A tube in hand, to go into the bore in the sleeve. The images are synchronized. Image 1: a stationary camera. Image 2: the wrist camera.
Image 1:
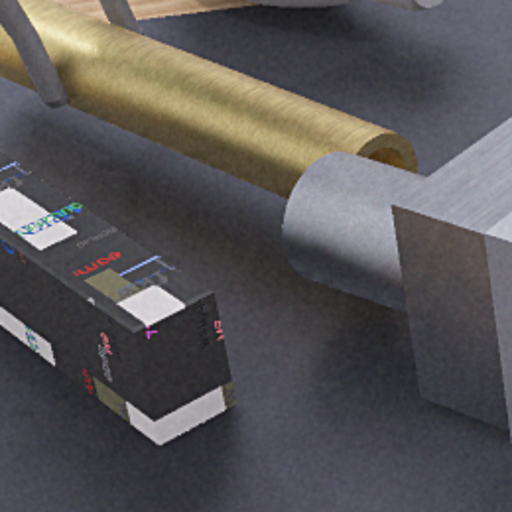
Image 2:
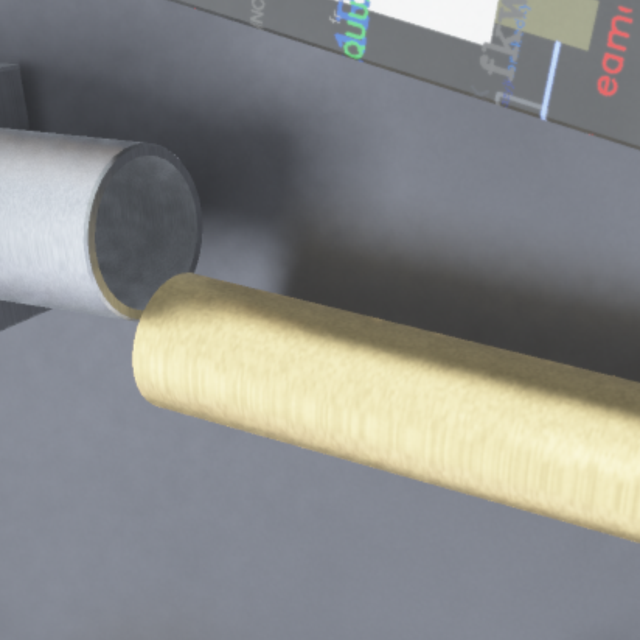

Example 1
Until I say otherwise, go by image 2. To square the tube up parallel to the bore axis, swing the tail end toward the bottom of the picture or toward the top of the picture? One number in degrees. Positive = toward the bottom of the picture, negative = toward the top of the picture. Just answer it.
-5.0

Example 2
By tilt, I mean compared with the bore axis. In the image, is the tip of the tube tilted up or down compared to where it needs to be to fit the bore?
up

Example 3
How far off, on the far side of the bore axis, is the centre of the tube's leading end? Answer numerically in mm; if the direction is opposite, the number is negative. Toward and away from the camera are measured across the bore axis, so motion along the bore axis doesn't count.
8.7

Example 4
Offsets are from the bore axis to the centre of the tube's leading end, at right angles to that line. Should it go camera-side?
Yes.
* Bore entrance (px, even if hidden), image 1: x=326, y=214
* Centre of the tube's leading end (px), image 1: x=380, y=182
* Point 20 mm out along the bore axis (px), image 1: x=255, y=190
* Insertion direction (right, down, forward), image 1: [0.80, 0.24, -0.55]
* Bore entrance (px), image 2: x=149, y=233
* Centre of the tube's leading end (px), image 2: x=178, y=340
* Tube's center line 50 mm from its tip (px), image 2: x=469, y=417
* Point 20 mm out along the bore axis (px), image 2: x=264, y=248
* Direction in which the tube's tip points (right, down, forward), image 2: [-0.94, -0.24, 0.26]
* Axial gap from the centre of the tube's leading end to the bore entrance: 1.1 mm
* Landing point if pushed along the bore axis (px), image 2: x=172, y=339
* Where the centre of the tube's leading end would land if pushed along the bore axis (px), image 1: x=384, y=183

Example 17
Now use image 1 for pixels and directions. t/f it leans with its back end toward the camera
false
